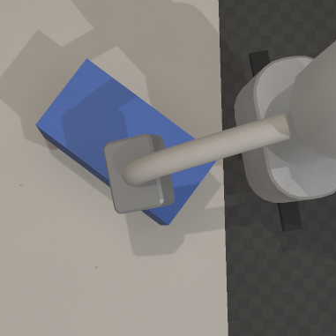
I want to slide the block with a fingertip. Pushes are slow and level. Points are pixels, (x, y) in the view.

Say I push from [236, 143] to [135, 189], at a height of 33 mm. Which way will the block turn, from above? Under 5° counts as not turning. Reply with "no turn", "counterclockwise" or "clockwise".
clockwise
